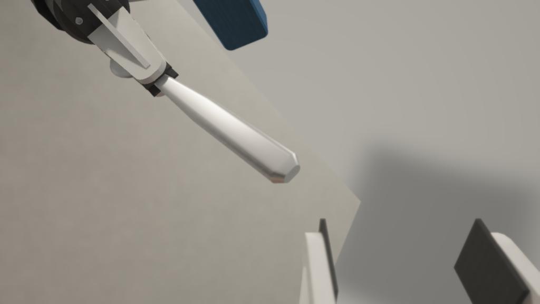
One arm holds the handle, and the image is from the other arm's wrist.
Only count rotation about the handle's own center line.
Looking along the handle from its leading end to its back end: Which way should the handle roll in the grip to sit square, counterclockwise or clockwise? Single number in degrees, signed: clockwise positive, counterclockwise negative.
-6.6

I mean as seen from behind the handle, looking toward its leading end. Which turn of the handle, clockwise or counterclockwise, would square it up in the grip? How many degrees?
clockwise, 6.6 degrees
